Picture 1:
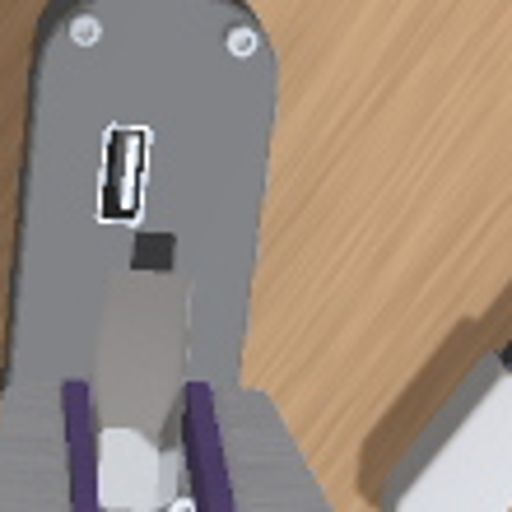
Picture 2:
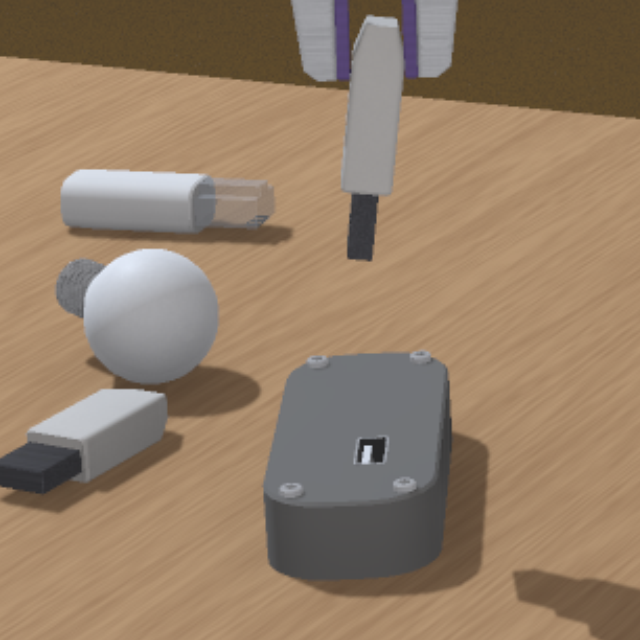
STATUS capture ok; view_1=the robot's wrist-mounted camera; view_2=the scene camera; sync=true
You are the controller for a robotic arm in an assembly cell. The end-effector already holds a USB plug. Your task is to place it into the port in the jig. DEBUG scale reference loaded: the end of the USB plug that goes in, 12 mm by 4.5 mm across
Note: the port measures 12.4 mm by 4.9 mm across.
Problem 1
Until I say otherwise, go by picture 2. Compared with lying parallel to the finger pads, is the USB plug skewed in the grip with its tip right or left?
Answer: Left
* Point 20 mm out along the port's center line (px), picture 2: (364, 344)
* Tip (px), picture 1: (152, 281)
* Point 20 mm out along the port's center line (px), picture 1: (138, 228)
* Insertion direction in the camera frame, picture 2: [0.04, 0.97, 0.22]
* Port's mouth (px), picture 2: (371, 450)
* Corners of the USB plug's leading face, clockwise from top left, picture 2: (346, 242), (372, 245), (372, 261), (346, 259)
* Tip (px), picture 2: (359, 252)
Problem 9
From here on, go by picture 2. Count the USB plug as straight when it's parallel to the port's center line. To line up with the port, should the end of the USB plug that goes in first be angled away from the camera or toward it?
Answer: away
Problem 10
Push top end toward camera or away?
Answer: toward
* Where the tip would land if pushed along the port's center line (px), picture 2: (371, 450)
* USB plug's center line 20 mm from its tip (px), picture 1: (142, 363)
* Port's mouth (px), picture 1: (123, 174)
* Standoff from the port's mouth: 37.2 mm
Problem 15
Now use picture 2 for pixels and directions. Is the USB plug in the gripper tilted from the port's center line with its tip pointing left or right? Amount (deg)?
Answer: 9° left
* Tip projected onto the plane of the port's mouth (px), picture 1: (123, 174)
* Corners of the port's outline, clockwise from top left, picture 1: (109, 127), (147, 130), (137, 221), (99, 218)
